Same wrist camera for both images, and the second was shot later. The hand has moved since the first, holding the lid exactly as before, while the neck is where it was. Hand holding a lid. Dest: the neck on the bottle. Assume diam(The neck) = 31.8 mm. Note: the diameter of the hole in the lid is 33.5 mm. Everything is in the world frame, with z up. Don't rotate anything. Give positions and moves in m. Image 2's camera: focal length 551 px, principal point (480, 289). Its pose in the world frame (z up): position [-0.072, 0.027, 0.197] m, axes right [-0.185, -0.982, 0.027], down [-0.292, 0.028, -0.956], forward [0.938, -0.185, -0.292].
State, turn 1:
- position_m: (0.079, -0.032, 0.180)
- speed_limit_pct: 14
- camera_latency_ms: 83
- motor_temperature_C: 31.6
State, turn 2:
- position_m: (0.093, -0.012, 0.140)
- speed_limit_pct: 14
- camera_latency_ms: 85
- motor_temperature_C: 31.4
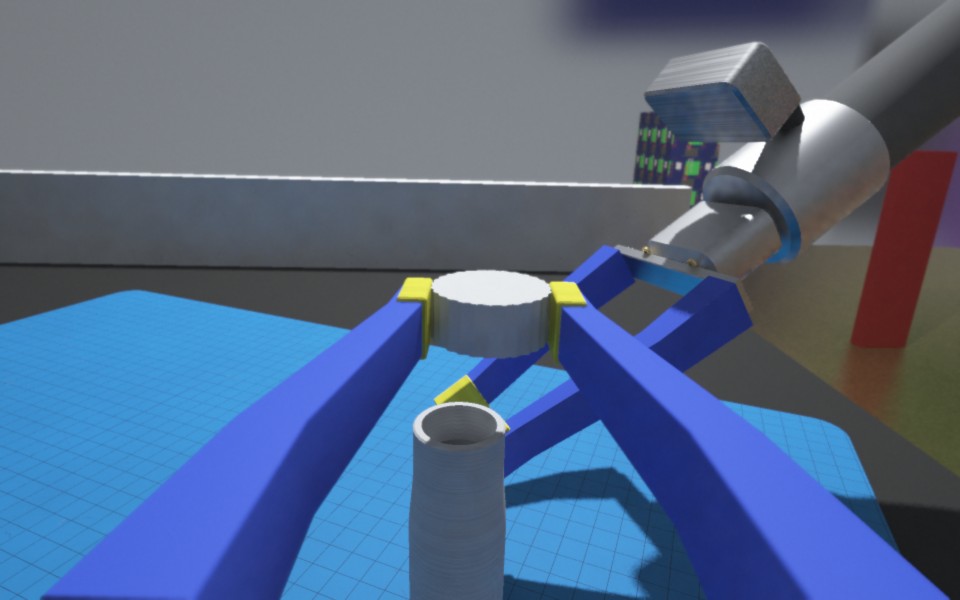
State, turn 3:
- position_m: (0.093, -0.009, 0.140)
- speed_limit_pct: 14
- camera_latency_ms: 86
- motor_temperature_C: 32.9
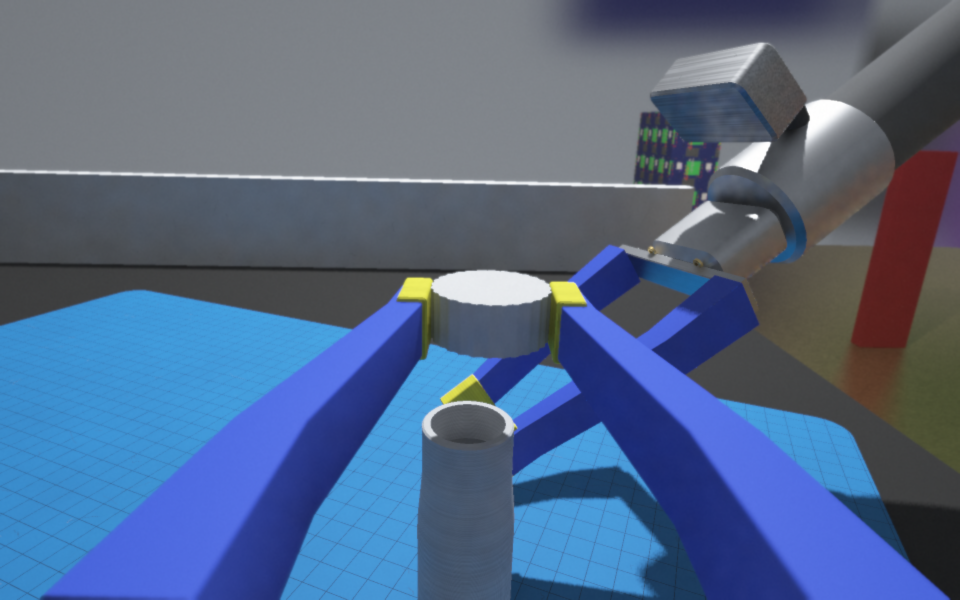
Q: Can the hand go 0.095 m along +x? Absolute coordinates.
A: (0.188, -0.009, 0.140)
